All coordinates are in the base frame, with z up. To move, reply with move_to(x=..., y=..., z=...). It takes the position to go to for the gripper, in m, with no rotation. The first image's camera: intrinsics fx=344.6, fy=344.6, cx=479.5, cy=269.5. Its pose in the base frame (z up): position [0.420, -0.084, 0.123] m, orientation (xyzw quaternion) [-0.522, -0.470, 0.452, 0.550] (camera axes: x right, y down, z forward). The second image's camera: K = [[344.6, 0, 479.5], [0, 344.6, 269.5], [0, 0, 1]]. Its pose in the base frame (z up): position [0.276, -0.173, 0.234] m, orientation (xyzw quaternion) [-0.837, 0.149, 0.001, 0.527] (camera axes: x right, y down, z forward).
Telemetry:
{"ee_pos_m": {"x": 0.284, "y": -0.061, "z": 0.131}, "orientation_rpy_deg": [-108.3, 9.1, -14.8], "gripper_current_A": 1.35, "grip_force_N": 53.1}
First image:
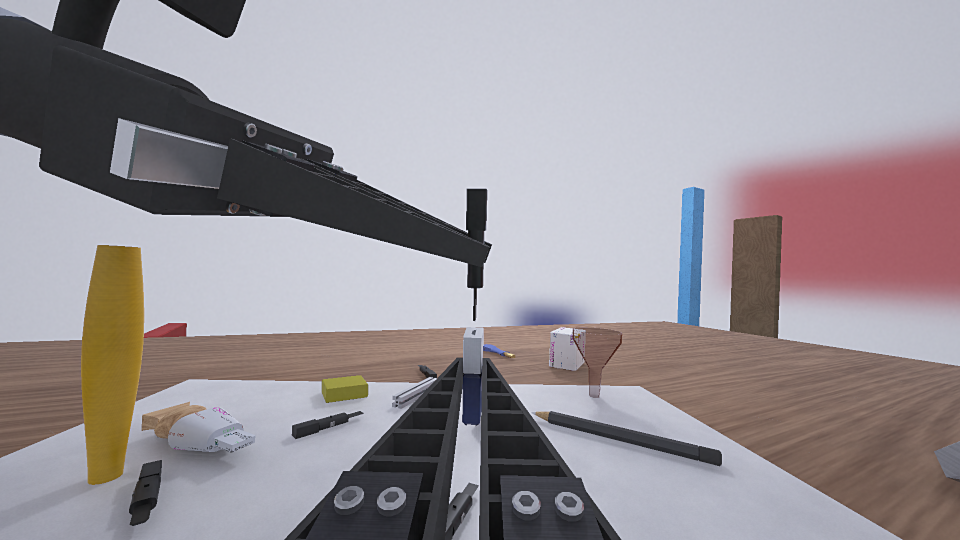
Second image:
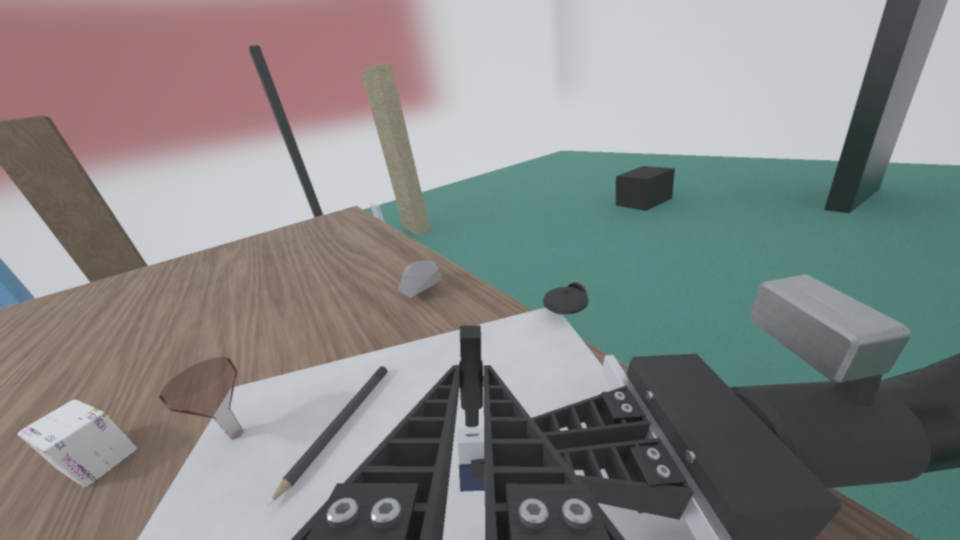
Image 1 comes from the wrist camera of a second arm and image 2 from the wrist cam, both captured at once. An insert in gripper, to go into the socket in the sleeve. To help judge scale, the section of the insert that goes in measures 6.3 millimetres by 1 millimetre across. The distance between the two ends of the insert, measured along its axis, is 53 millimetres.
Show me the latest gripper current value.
1.35 A
